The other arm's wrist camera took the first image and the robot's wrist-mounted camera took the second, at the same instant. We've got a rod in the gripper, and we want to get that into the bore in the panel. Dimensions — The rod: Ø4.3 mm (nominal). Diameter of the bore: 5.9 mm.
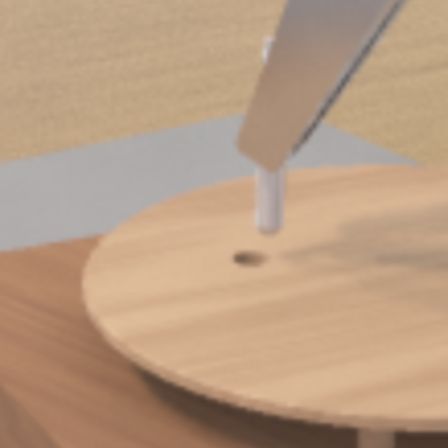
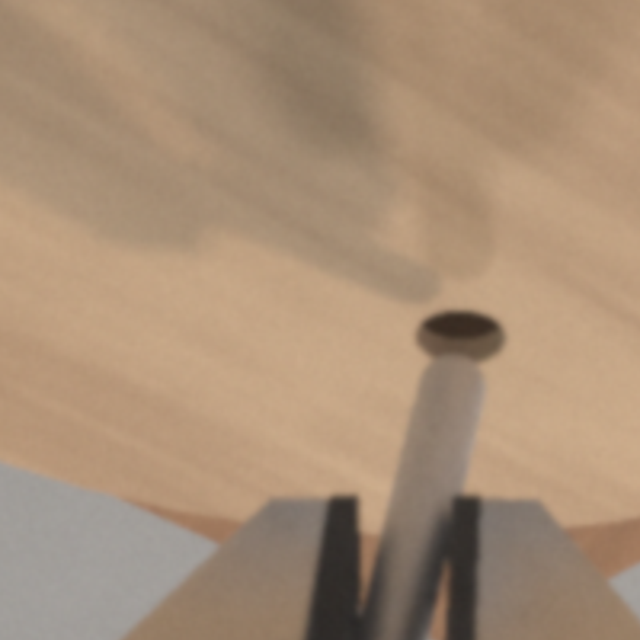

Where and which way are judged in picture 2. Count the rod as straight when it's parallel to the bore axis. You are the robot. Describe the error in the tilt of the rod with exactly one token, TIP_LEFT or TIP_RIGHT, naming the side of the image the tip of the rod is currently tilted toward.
TIP_RIGHT
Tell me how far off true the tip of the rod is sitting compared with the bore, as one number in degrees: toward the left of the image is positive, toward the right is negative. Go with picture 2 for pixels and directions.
-10.2°
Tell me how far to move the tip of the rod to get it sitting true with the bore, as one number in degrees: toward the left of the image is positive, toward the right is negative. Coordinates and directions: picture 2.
10.2°
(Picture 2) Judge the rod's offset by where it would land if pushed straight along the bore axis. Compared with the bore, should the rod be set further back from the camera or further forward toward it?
Further back
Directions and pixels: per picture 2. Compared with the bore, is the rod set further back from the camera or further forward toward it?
Further forward
